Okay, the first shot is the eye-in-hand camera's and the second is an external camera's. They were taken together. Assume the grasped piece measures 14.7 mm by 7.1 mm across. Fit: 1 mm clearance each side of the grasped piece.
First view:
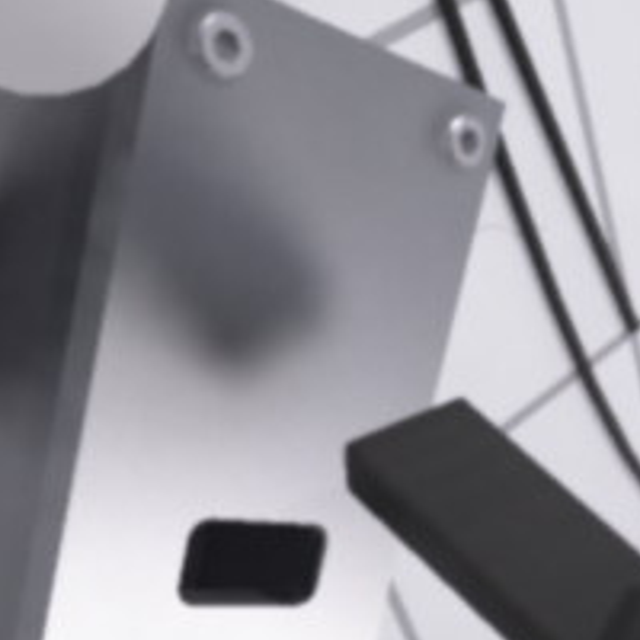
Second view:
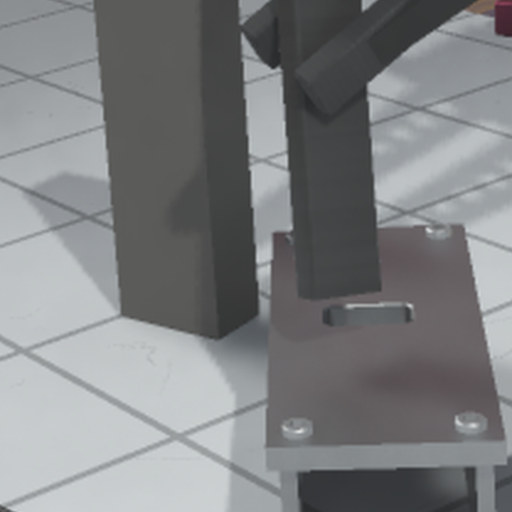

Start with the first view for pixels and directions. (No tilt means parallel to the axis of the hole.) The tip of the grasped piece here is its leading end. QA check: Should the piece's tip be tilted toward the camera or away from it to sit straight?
The tip should be tilted 5.8° away from the camera.

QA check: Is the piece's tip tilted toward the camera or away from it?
The tip is tilted 5.8° toward the camera.

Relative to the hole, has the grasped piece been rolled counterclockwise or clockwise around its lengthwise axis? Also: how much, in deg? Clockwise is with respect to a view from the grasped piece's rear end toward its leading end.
31.1 degrees counterclockwise

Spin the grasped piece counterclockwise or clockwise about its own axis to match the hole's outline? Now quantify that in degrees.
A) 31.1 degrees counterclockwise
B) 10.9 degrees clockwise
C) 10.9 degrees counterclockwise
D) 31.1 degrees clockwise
D

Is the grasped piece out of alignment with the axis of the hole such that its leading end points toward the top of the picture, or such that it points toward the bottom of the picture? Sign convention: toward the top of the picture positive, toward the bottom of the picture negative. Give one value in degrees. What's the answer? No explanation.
14.4

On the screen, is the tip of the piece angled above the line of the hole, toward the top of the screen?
Yes
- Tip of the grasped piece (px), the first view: (407, 444)
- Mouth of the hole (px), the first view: (256, 564)
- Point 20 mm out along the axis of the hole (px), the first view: (381, 632)
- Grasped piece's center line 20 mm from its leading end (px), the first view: (530, 556)
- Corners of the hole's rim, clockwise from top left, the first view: (193, 519), (329, 527), (311, 604), (176, 604)
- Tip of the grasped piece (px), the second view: (339, 294)
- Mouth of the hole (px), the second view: (368, 314)
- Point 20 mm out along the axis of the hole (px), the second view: (363, 217)
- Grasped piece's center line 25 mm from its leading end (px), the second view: (330, 158)
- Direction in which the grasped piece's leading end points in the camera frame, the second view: [0.07, 1.00, 0.03]
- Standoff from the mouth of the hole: 12.0 mm
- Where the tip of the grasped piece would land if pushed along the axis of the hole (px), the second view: (343, 354)
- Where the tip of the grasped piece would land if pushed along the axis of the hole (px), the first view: (331, 410)
